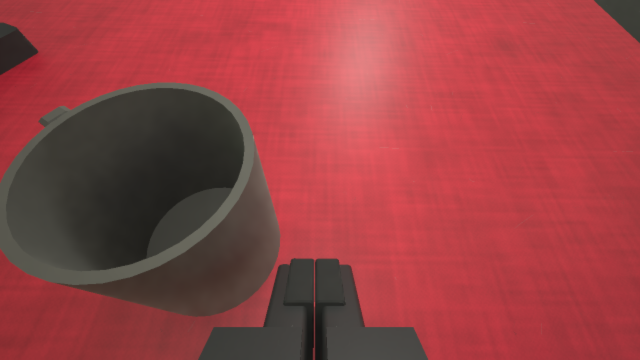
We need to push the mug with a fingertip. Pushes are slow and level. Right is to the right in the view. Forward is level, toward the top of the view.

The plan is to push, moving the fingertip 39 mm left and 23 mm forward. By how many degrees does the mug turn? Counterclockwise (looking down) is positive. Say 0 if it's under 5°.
0

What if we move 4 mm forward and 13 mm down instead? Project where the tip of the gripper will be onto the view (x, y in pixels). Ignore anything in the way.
(314, 285)

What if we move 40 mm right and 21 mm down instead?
(407, 298)

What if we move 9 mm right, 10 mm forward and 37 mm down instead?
(333, 283)
